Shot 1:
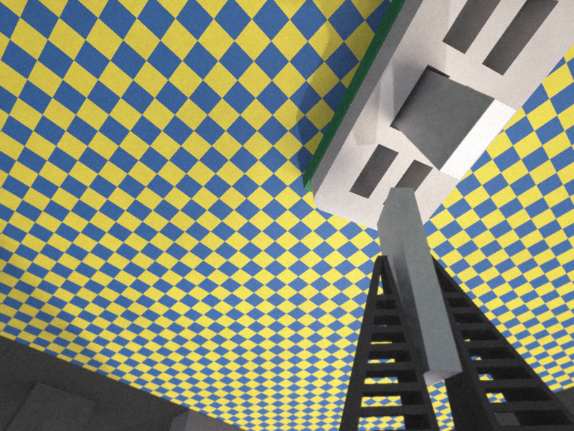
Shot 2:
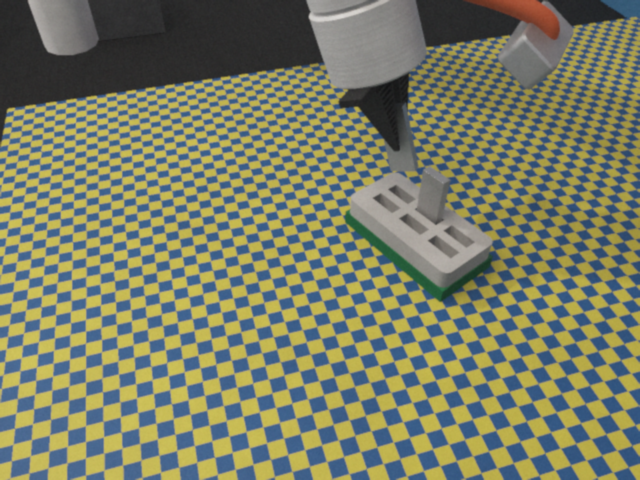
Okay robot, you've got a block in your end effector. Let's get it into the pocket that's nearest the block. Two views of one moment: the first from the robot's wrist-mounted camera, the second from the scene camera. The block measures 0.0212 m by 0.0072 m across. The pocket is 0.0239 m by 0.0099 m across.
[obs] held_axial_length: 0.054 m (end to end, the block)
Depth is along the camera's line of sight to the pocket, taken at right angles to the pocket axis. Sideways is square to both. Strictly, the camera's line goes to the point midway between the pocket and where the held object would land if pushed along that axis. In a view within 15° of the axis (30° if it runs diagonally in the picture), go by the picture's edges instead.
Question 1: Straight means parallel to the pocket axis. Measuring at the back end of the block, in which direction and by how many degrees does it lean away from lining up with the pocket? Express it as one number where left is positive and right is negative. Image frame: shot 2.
+17°
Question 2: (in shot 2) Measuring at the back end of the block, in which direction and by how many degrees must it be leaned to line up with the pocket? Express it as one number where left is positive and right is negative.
-17°
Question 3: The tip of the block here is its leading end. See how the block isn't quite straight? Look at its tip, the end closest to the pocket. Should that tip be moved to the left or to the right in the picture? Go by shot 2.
Left
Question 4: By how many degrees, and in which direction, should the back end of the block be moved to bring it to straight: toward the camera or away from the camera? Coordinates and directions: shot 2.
9°, toward the camera
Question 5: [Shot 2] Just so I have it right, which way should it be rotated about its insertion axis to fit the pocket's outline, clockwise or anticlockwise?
Clockwise
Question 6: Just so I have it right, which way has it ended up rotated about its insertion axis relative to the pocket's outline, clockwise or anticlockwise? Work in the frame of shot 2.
Anticlockwise
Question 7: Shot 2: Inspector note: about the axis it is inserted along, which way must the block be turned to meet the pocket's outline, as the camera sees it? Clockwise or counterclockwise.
clockwise
